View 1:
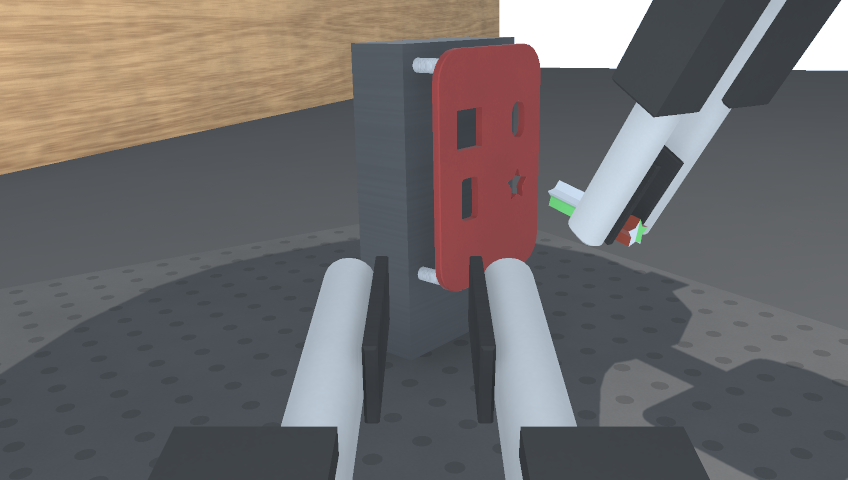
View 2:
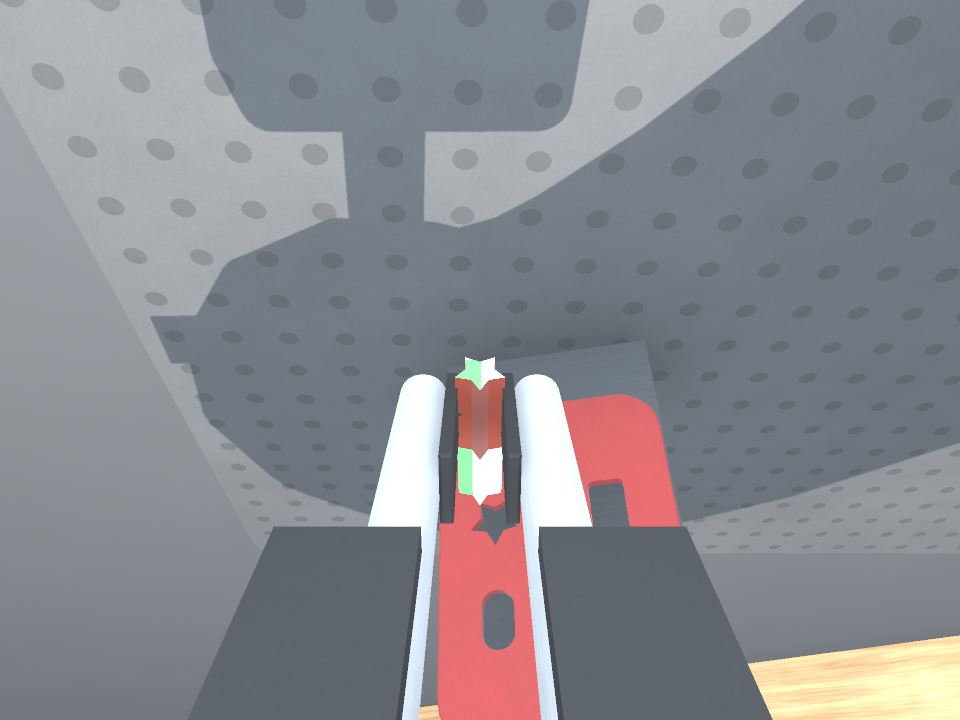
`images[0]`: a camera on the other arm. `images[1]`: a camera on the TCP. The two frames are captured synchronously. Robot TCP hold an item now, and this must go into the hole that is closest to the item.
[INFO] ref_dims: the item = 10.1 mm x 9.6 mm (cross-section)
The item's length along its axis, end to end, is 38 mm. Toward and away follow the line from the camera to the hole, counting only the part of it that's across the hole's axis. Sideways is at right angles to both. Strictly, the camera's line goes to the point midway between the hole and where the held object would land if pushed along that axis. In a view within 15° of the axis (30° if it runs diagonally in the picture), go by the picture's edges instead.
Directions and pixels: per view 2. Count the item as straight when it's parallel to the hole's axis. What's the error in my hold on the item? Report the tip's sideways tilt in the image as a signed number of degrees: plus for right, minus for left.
-16°
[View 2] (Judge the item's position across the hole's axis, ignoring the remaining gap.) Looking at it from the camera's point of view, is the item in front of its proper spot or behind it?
behind
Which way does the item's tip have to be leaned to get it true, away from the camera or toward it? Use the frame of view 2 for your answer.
Away
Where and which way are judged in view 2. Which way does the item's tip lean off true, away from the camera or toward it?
Toward
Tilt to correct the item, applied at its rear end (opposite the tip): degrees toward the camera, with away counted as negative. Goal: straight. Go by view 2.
5°
